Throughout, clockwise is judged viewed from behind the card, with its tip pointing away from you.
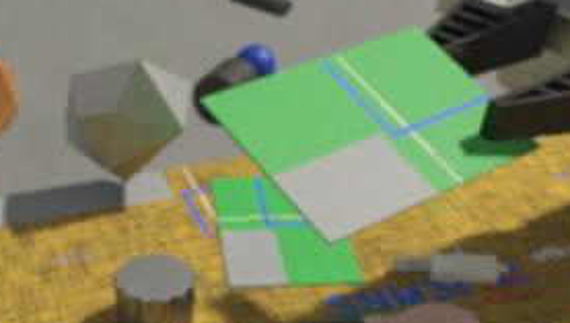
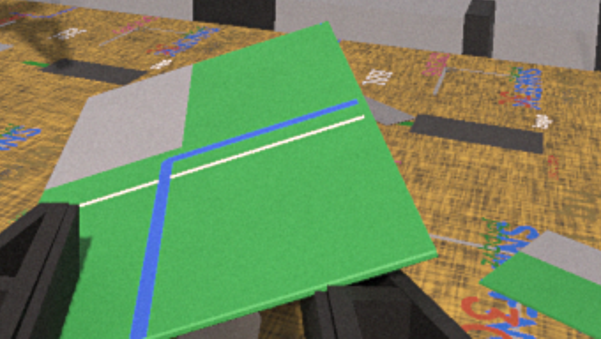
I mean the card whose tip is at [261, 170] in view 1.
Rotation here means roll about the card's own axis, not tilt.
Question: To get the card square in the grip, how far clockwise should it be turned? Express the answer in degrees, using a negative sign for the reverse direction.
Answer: 20
